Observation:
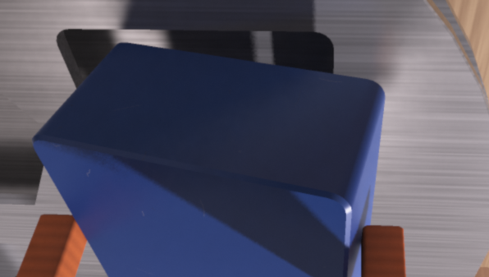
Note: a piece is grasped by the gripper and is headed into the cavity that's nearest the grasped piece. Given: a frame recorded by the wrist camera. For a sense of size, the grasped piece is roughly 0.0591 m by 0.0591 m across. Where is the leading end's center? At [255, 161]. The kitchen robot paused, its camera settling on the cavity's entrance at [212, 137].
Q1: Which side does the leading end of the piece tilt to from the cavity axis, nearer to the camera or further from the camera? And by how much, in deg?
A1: Nearer, 3°
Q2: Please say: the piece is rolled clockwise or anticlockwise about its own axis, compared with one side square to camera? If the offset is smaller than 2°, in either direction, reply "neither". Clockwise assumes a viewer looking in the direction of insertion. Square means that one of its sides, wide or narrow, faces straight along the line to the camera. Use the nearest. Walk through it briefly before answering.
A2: Across its leading end, its midline runs from [149, 140] to [372, 183]
Square to the camera, that would run from [146, 107] to [360, 212]
So it's rolled about 23° anticlockwise
=> Anticlockwise
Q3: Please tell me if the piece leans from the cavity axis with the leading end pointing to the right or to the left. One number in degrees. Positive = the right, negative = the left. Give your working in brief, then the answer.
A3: Leading end at [255, 161]
30 mm back along its center line: [207, 261]
If it were straight, that would be at [237, 265]
The difference has a component of 30.5 px to the left
At about 4.87 px/mm, that's 30.5 / 4.87 = 6.3 mm
Its rear end leans asin(6.3 / 30) = 12° that way, so its leading end points to the right
=> +12
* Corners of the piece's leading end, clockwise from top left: [115, 41], [383, 82], [364, 254], [173, 211]
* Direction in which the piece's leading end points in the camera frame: [0.28, -0.73, 0.62]
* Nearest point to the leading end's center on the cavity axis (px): [208, 155]
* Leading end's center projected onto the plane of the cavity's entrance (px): [258, 143]
